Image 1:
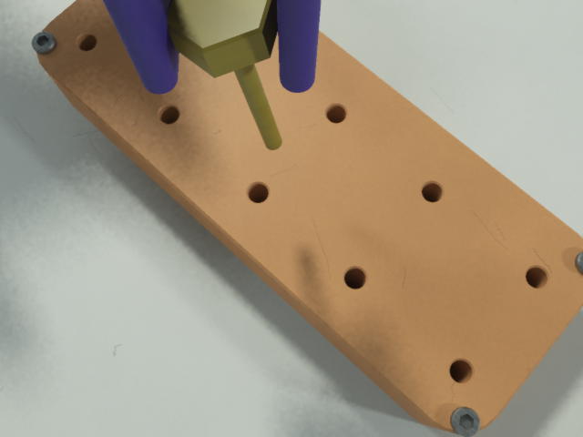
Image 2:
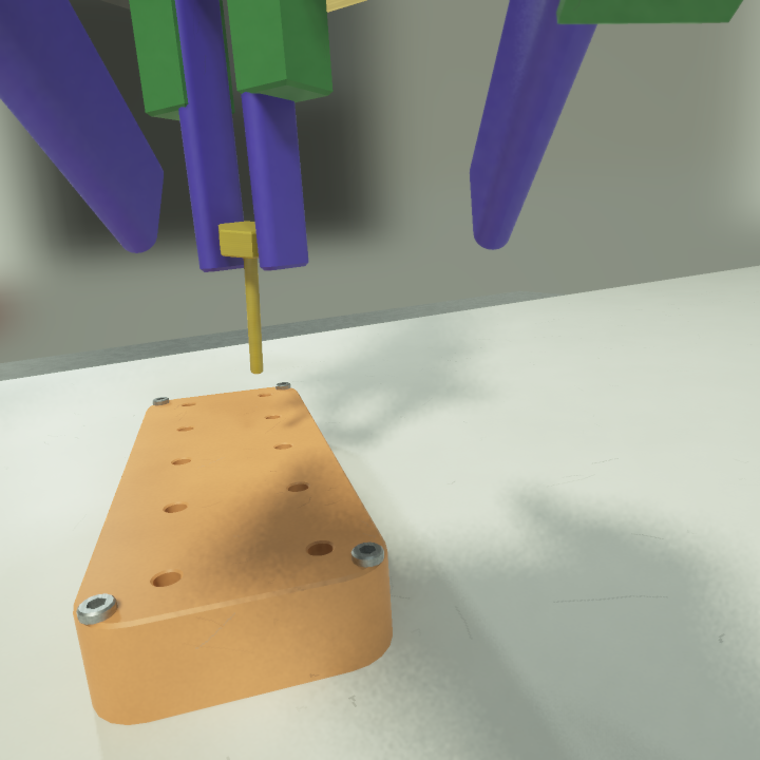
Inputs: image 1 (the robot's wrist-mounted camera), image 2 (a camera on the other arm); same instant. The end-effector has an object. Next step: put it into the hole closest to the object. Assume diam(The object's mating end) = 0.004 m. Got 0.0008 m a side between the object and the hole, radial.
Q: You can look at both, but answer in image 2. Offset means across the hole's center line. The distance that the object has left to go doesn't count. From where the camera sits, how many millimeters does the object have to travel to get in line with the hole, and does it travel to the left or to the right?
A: 5.7 mm, to the right
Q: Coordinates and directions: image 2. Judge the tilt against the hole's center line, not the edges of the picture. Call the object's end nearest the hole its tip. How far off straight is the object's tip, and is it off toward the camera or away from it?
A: 11°, away from the camera
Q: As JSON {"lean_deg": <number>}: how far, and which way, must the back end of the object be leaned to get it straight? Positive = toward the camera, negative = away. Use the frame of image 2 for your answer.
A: {"lean_deg": -11}
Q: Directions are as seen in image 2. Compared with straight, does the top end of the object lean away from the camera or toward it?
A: toward
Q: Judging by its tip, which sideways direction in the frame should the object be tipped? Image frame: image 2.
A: Right
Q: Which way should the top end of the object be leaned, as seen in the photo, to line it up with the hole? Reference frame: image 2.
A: Left
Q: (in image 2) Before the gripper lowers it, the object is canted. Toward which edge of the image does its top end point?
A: Right
